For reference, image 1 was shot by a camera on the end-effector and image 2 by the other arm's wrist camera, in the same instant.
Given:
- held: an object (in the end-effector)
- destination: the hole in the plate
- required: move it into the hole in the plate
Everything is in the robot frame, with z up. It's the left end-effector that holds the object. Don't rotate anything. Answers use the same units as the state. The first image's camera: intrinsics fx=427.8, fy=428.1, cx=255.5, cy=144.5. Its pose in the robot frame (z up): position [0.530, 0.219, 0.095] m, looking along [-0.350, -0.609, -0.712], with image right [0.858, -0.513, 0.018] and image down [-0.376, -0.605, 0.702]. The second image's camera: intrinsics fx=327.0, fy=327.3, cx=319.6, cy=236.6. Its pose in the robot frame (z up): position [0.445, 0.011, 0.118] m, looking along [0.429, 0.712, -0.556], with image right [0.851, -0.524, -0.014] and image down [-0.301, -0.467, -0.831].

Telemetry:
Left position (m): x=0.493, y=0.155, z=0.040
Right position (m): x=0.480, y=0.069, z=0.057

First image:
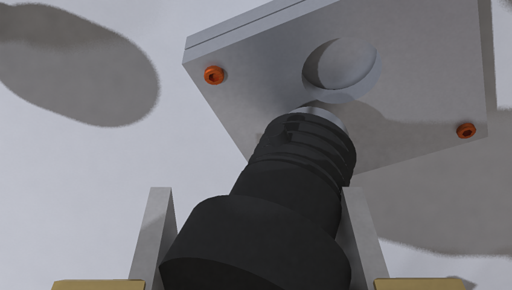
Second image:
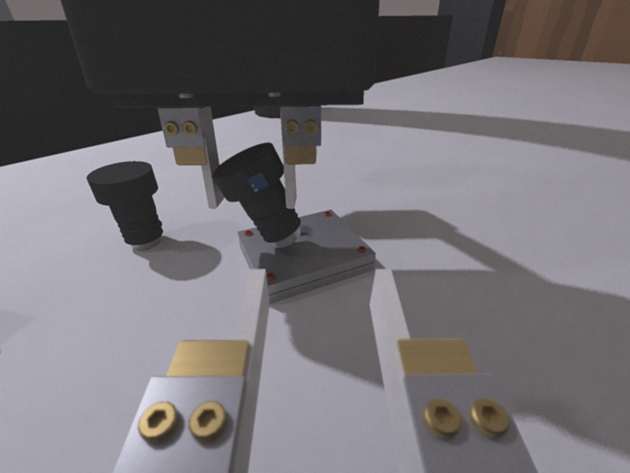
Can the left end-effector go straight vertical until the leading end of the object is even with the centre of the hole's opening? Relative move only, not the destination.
x=0.000, y=0.000, z=-0.006

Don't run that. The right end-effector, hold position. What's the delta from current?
x=0.000, y=0.000, z=0.000
